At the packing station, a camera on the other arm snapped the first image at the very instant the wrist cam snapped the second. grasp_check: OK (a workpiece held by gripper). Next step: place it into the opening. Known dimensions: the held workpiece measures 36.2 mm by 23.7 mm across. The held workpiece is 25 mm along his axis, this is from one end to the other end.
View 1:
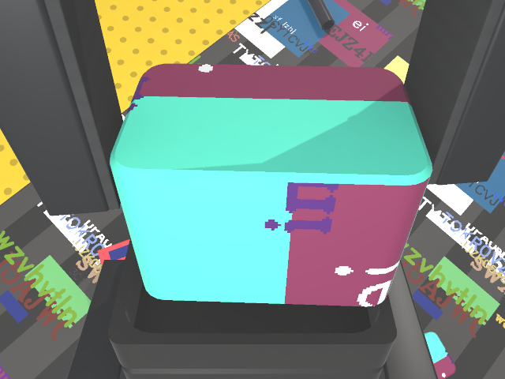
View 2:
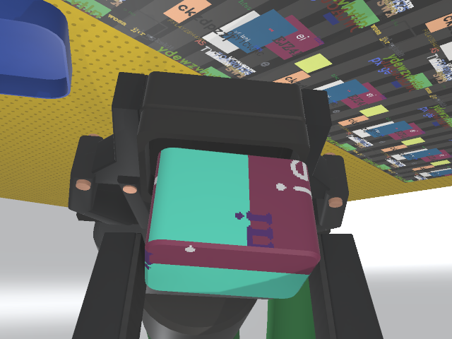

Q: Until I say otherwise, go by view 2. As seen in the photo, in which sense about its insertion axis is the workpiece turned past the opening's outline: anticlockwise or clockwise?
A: clockwise
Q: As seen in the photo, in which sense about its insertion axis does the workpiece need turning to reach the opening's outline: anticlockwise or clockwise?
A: anticlockwise
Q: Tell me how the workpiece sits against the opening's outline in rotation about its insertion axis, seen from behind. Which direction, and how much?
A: Clockwise, 2 degrees
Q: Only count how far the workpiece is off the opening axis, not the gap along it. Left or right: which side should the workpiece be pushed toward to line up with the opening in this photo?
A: left
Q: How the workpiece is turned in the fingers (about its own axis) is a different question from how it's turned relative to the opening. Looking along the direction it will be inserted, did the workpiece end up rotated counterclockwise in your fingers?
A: No
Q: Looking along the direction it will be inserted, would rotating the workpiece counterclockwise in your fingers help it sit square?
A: Yes
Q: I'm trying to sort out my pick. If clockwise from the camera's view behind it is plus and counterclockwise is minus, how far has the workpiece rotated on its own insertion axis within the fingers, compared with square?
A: 8°
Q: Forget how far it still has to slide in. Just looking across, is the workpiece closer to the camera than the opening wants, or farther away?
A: closer
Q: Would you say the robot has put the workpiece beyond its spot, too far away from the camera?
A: No
